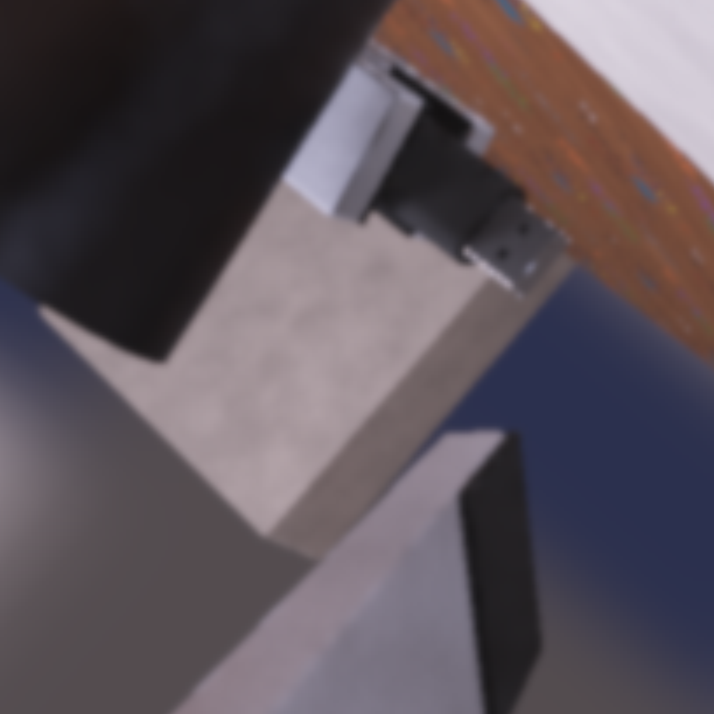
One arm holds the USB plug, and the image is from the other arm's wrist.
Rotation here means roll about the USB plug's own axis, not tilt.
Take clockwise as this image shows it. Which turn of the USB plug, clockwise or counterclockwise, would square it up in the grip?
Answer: counterclockwise
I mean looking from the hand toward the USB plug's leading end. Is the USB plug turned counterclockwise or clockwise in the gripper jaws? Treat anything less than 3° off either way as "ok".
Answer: counterclockwise
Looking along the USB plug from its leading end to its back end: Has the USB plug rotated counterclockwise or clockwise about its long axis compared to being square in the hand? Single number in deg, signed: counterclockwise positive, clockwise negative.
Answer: -18
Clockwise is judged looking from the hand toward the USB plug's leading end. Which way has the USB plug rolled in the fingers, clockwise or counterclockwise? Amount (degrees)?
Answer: 18° counterclockwise
